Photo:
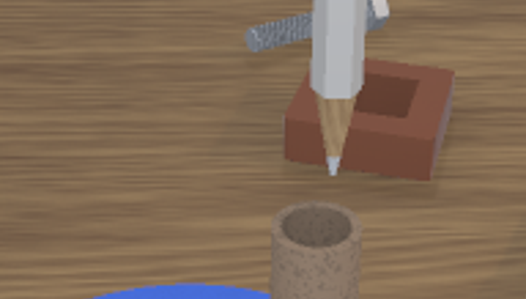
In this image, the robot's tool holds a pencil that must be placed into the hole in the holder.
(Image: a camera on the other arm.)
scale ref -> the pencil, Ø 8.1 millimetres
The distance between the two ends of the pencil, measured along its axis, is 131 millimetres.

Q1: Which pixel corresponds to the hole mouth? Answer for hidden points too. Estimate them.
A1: x=316, y=226

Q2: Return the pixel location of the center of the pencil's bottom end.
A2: x=332, y=174

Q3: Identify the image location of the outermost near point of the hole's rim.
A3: x=315, y=247

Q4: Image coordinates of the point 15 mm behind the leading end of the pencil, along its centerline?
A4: x=336, y=95

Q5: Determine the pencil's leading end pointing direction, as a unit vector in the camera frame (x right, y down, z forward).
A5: [-0.04, 0.86, 0.51]

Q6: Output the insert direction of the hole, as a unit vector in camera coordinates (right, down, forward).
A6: [-0.04, 0.86, 0.51]

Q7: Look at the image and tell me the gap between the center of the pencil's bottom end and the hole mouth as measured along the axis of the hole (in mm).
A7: 11 mm

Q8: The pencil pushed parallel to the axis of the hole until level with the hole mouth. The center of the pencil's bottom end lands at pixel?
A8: x=330, y=228

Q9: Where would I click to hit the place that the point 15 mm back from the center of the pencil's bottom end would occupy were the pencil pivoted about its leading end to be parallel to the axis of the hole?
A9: x=336, y=95

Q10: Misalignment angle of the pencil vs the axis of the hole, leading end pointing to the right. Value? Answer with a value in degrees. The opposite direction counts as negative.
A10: 0
